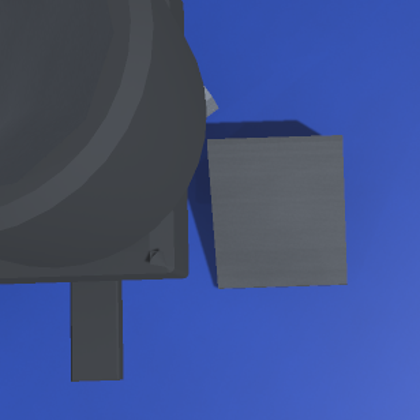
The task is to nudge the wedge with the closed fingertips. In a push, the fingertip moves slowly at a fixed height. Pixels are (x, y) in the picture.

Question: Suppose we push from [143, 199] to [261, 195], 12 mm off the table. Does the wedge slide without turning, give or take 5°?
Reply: Yes
